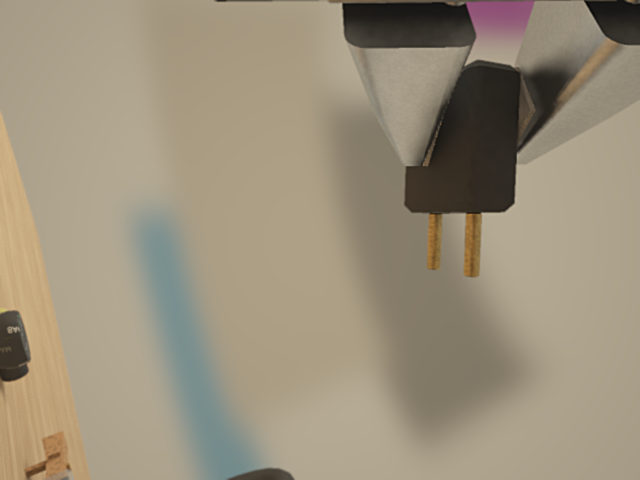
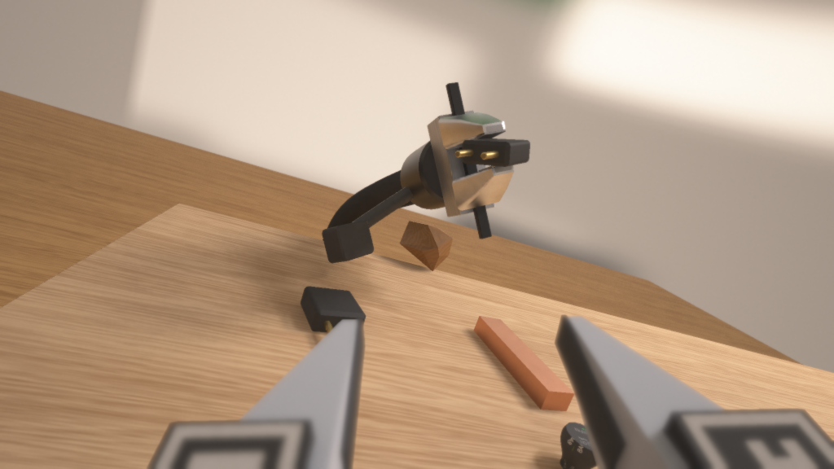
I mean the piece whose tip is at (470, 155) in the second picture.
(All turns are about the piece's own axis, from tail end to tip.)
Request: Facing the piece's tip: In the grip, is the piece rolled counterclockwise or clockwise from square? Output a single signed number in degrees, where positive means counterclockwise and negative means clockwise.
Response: -18.5
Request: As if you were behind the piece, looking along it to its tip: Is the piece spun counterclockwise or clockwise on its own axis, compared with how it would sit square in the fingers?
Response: counterclockwise
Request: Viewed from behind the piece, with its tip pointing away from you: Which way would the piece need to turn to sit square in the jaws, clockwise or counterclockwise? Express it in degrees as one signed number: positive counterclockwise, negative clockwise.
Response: -18.5
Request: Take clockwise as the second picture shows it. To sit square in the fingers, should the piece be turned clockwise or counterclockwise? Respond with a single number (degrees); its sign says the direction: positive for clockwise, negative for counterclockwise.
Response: -18.5
